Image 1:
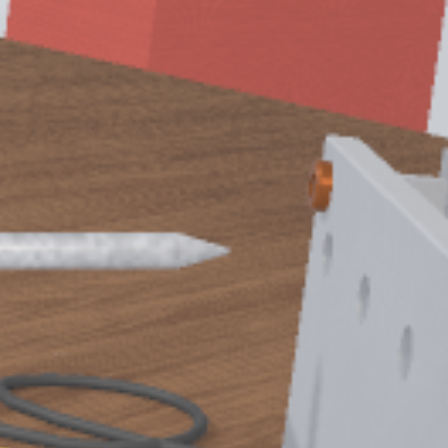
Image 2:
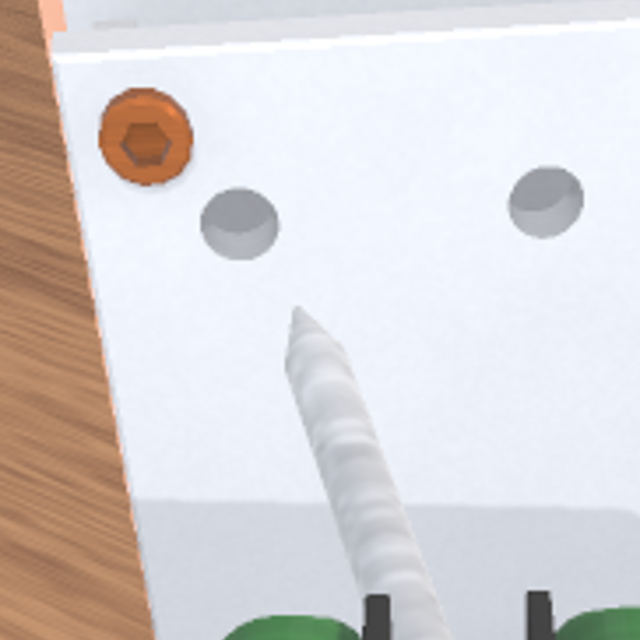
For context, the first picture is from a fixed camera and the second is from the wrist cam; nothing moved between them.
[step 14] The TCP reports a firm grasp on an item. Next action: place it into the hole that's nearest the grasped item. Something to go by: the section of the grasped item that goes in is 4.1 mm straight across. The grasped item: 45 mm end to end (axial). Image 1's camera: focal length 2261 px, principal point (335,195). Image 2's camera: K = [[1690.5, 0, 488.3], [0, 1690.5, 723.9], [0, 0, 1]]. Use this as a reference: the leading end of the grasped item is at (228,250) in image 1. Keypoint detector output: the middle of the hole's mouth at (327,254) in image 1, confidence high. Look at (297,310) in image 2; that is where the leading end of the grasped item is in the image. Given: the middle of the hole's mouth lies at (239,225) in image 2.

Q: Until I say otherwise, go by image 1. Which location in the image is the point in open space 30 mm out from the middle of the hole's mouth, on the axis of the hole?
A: (80,230)
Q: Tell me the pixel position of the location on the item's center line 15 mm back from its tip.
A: (104,250)
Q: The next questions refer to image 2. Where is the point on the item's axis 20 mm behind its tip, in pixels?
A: (363,497)
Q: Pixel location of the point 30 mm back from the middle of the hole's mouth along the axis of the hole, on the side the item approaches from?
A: (262,462)
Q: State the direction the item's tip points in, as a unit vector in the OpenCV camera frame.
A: [-0.27, -0.71, 0.65]
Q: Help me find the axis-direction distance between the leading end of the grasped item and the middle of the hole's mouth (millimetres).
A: 12.6
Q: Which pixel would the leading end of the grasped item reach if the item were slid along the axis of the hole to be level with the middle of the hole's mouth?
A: (285,222)
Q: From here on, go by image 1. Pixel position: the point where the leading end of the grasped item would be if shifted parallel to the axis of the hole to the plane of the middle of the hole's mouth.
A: (332,261)
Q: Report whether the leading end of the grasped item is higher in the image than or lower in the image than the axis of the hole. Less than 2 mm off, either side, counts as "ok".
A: ok
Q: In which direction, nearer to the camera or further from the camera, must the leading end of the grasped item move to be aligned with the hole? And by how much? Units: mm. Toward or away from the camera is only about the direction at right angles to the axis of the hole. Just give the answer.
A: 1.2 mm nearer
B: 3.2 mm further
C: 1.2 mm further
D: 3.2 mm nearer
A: B
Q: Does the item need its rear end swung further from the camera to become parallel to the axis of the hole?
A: Yes
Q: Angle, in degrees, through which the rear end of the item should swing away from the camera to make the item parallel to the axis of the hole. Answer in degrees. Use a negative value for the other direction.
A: 6
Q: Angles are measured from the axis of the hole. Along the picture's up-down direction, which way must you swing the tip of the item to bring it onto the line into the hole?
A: Downward
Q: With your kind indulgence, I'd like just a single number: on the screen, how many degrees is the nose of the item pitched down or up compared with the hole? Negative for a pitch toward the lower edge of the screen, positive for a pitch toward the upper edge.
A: +5°
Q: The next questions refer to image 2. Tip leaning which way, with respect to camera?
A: Toward the camera.
